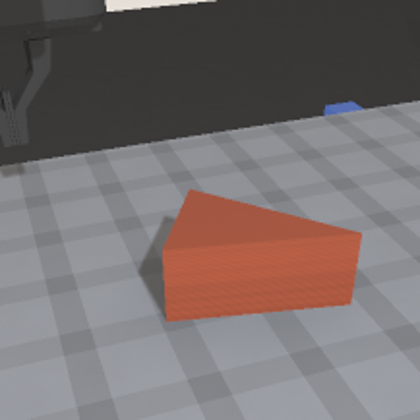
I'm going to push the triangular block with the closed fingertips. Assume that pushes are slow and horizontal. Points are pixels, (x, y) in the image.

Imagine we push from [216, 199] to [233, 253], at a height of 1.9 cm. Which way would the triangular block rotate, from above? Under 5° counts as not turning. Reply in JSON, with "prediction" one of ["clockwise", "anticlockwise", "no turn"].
{"prediction": "anticlockwise"}
